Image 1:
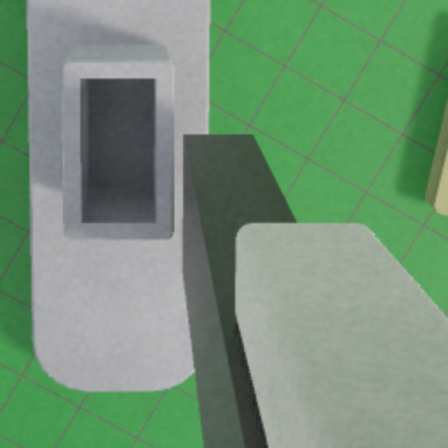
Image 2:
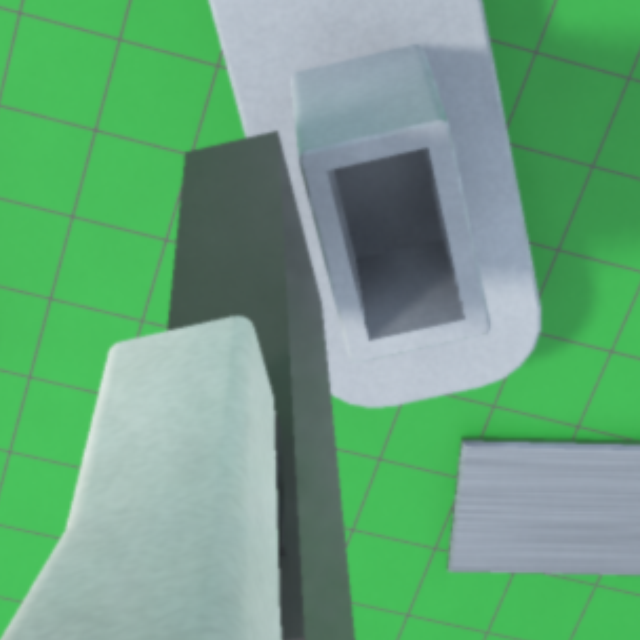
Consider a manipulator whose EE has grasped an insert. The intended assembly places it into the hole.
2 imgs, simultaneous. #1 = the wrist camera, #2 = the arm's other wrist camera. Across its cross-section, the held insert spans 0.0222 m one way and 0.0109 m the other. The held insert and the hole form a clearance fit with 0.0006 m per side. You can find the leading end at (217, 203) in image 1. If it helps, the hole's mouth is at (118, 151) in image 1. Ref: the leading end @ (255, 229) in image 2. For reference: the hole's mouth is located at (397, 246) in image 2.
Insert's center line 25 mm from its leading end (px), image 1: (233, 264)
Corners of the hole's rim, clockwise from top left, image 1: (79, 78), (156, 78), (155, 223), (81, 223)
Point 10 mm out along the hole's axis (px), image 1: (116, 165)
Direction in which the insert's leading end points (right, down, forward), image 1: [0.00, -0.19, 0.98]
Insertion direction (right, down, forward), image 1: [0.00, -0.13, 0.99]
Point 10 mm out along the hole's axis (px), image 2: (406, 286)
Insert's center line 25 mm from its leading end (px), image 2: (256, 323)
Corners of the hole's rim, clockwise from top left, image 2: (326, 170), (428, 147), (465, 319), (368, 341)
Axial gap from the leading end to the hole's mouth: 2.6 mm
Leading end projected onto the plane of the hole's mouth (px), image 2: (254, 219)
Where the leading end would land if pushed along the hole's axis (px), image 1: (215, 198)
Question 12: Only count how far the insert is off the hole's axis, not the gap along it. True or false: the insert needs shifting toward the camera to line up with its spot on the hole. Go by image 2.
False
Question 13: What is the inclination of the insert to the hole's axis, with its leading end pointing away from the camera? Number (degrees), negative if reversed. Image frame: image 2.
3
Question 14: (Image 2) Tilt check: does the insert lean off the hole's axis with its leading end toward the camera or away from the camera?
Away
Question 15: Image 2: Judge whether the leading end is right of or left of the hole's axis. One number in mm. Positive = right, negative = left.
-16.3
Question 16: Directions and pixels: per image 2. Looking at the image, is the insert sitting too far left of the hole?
Yes
